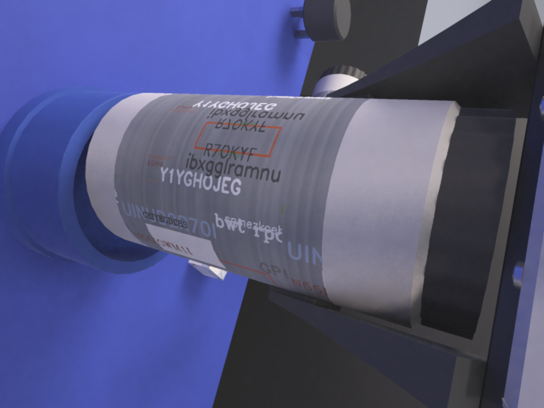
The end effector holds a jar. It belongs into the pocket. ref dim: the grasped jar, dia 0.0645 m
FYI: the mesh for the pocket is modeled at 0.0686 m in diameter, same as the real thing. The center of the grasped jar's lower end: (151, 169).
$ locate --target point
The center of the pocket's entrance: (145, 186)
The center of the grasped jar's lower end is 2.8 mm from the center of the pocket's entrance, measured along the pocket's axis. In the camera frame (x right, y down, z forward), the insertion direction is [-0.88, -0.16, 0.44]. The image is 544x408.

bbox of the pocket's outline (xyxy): [73, 107, 194, 261]
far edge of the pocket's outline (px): (193, 193)
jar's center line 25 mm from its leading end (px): (194, 176)
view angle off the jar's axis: 43°
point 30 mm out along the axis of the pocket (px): (198, 196)
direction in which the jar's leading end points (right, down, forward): [-0.86, -0.16, 0.48]
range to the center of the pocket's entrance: 17.4 cm
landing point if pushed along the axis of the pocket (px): (146, 168)
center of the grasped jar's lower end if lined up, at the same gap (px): (149, 186)
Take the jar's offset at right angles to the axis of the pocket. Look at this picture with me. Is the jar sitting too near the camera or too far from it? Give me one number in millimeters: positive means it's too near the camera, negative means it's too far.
+1 mm
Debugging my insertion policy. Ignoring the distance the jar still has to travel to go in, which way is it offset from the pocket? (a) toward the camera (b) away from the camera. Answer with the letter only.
a
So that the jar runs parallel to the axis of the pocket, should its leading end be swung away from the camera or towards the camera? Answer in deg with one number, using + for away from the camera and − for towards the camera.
-2
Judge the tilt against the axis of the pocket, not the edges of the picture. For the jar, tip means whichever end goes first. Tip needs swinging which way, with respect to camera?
Toward the camera.
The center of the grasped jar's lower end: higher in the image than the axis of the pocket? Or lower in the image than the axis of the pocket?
higher
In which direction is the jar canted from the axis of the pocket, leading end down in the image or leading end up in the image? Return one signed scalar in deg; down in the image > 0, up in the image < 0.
0
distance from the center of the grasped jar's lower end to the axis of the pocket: 8 mm
